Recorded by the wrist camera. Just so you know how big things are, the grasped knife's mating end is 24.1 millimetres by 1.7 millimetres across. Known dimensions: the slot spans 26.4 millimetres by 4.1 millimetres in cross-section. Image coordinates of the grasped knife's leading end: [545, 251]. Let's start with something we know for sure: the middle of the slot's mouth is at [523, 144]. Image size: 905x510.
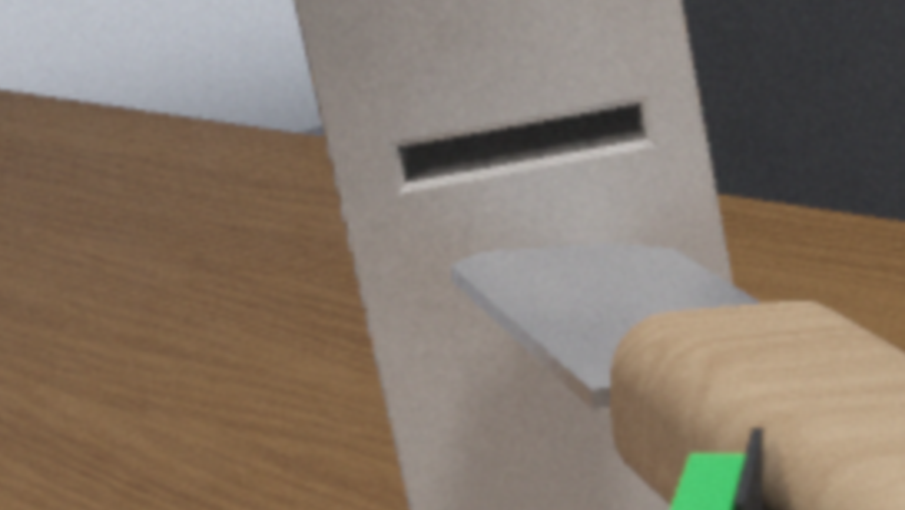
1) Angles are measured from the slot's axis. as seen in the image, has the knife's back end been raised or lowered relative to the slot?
it's been raised.
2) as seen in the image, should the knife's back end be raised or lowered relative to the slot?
it should be lowered.
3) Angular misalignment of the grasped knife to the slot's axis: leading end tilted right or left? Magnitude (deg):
12° left
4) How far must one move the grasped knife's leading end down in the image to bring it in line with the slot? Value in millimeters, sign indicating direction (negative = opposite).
-11.5
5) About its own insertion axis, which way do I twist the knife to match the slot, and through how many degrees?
Counterclockwise, through 9 degrees.
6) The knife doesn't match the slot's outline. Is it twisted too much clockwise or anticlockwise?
clockwise
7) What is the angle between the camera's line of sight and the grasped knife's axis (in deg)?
17
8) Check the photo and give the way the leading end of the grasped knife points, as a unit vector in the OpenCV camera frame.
[-0.38, -0.24, 0.89]
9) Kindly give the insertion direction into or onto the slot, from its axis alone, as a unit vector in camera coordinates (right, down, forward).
[-0.18, -0.29, 0.94]
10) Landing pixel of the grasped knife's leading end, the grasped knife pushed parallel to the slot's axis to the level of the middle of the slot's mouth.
[545, 247]
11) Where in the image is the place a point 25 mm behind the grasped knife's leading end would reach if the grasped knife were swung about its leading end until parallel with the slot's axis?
[555, 306]
